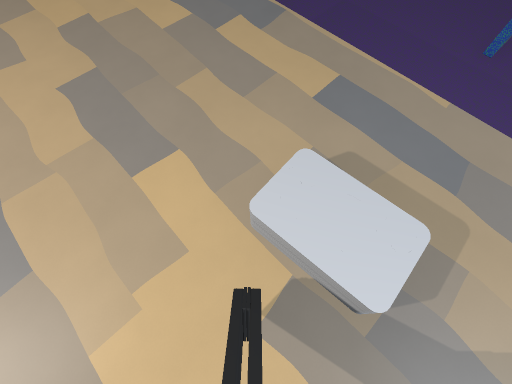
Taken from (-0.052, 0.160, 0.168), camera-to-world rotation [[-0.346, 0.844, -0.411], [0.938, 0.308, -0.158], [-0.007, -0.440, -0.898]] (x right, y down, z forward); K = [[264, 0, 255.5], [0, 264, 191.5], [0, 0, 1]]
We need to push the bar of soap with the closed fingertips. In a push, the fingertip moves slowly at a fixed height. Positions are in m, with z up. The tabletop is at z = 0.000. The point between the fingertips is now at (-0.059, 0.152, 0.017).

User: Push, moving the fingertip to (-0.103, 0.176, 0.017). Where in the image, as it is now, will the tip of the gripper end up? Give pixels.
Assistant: (313, 240)

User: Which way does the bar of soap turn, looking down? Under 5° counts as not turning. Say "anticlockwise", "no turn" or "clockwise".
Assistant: no turn

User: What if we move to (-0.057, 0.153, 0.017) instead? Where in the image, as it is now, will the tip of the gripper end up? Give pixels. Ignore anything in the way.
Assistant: (248, 306)

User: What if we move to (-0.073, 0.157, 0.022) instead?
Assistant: (266, 277)

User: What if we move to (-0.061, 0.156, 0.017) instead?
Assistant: (257, 300)
